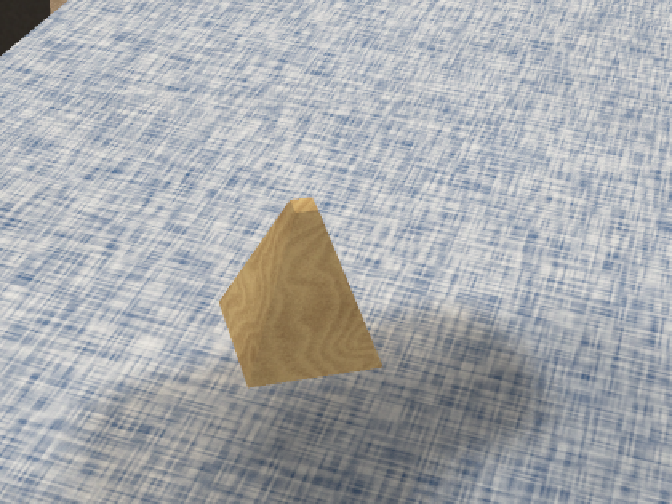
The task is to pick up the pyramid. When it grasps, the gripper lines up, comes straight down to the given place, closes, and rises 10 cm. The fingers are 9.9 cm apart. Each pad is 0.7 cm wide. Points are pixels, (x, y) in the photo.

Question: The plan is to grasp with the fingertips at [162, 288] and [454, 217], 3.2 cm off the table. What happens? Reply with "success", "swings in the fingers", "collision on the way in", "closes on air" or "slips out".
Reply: success
